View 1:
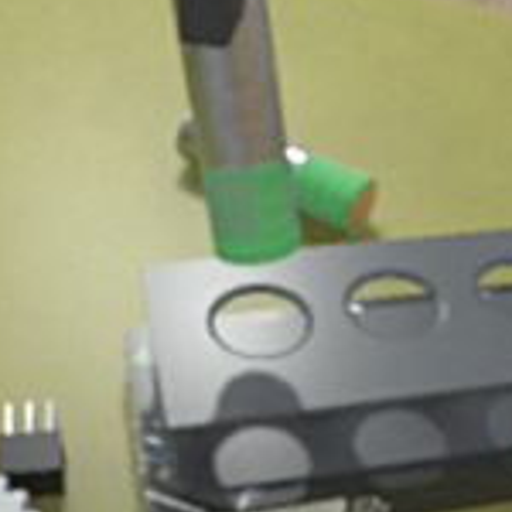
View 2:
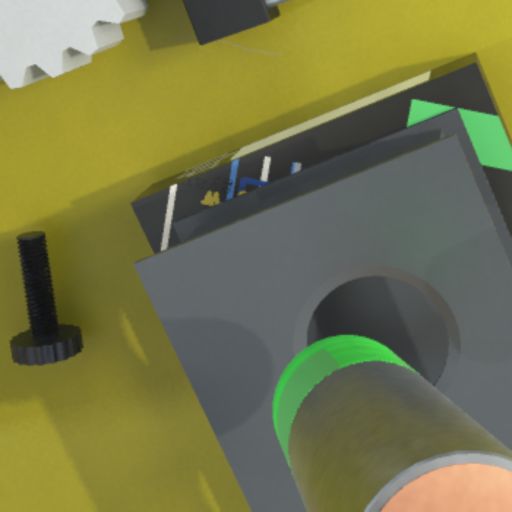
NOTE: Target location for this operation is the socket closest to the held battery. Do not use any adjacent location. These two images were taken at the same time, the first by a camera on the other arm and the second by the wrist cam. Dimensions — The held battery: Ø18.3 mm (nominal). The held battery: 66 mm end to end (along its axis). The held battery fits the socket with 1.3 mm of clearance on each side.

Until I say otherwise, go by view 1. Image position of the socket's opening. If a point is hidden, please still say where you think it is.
[260, 319]
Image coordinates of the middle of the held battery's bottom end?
[257, 248]
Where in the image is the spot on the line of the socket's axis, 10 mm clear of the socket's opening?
[261, 287]
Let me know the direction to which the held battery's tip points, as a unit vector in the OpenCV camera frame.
[0.16, 0.83, 0.53]
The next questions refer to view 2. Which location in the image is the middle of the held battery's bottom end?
[344, 406]
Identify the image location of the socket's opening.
[376, 346]
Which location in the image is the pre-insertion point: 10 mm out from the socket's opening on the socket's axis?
[371, 372]
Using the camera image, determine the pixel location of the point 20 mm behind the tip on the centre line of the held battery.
[369, 441]
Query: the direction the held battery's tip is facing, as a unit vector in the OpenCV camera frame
[-0.22, 0.01, 0.98]
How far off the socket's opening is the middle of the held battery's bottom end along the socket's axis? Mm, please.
23.1 mm
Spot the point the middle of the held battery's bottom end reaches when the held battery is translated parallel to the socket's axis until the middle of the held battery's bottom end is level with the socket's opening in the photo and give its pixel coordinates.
[360, 343]
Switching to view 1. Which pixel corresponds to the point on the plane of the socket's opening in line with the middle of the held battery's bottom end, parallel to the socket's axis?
[256, 326]
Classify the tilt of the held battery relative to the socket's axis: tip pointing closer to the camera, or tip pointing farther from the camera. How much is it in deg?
16.1° closer
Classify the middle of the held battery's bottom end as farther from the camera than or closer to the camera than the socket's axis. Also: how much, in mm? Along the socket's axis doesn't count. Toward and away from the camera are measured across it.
2.2 mm closer
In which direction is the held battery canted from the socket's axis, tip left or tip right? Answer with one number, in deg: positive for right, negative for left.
9.0
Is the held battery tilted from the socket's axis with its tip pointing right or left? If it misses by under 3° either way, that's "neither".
right
